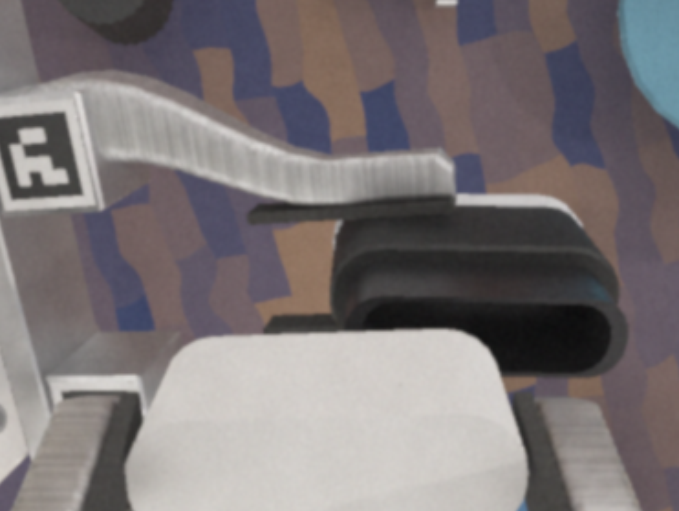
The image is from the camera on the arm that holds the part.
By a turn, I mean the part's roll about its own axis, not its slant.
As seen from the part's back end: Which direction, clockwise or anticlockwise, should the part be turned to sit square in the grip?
Clockwise
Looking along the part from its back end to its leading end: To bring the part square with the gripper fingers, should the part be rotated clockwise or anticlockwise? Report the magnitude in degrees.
Clockwise, 3°
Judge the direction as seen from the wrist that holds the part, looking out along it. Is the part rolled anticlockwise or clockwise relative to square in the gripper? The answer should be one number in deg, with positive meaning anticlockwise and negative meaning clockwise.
3
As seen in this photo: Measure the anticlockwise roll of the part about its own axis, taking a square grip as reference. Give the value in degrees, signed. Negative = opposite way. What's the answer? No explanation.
3
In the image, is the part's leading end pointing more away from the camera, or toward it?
Away
